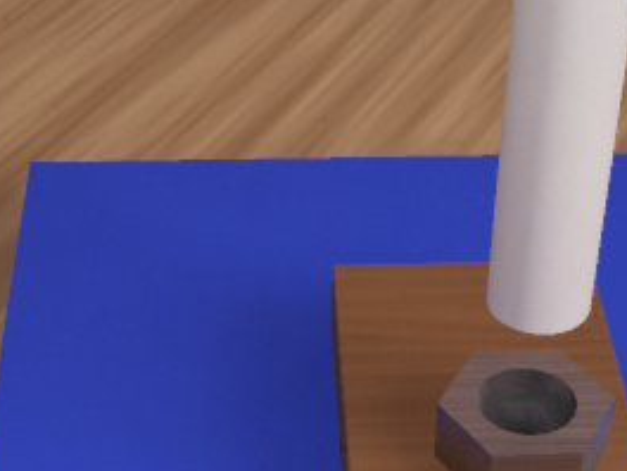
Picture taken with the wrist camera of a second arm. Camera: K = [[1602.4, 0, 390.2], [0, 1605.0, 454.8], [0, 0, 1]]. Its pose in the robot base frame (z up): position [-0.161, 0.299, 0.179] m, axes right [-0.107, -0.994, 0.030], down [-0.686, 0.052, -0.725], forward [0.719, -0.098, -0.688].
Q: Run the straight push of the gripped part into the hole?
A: Yes. It's lined up and straight, so push it straight in.
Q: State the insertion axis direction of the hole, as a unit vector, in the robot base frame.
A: [0.00, 0.00, -1.00]
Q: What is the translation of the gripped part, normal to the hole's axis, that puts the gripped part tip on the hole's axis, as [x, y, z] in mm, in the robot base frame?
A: [0.0, 0.0, 0.0]
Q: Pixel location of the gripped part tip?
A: [538, 301]
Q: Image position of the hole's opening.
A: [526, 400]
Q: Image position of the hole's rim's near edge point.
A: [522, 434]
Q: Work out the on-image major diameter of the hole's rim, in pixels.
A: 100
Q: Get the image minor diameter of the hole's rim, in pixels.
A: 66
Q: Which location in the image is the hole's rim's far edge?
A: [530, 368]
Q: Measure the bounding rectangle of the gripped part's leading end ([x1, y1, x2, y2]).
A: [486, 270, 590, 334]
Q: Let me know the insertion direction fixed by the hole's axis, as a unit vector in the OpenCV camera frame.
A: [-0.03, 0.73, 0.69]
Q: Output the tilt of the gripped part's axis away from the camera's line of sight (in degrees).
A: 52
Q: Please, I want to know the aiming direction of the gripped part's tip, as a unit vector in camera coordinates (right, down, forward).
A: [-0.03, 0.73, 0.69]
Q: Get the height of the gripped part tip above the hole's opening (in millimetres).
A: 17.8
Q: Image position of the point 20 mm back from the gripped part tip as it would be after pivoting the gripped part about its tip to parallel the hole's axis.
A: [553, 175]
